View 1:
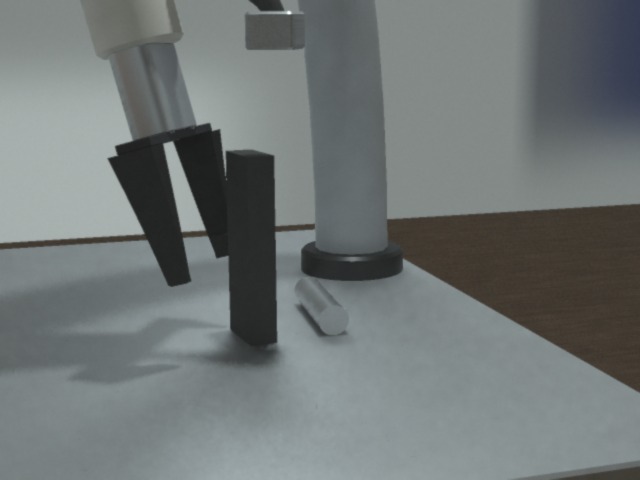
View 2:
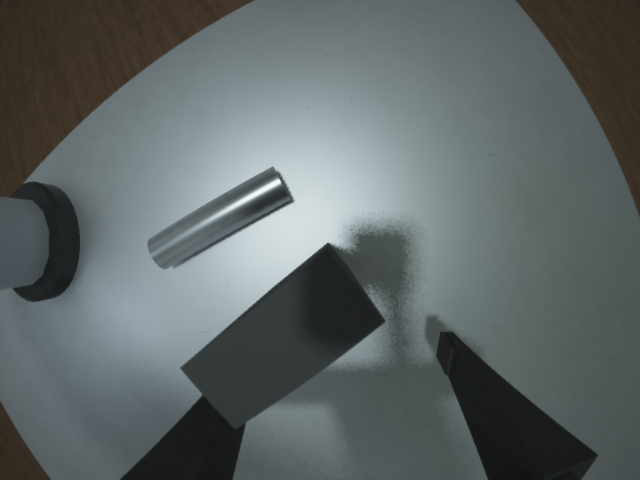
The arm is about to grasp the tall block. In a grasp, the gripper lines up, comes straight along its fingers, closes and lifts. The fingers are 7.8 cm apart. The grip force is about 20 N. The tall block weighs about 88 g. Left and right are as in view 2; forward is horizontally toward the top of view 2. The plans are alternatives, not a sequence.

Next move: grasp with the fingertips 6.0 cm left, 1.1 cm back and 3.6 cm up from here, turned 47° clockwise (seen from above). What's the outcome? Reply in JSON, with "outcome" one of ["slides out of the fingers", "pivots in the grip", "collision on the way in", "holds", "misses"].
{"outcome": "misses"}

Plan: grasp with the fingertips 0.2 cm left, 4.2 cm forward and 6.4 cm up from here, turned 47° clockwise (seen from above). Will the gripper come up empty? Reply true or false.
false

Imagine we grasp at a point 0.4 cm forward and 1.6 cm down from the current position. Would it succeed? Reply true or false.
false

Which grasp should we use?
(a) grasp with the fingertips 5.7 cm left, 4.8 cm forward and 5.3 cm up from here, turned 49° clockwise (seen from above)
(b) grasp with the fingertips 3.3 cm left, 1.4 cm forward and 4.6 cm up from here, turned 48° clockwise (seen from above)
(b)

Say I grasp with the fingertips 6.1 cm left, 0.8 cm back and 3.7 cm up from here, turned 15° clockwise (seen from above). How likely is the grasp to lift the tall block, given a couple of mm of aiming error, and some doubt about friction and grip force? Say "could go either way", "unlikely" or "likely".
unlikely

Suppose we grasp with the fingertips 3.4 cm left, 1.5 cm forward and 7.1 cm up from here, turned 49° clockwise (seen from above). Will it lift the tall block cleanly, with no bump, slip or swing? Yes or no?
Yes

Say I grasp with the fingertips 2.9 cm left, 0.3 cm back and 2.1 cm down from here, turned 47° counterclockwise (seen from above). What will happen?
A finger hits the tall block on the way in.

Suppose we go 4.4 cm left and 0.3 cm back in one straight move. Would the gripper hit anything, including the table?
No

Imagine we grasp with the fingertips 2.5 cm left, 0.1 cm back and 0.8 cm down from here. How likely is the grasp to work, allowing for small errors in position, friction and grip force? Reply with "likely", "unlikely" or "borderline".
unlikely
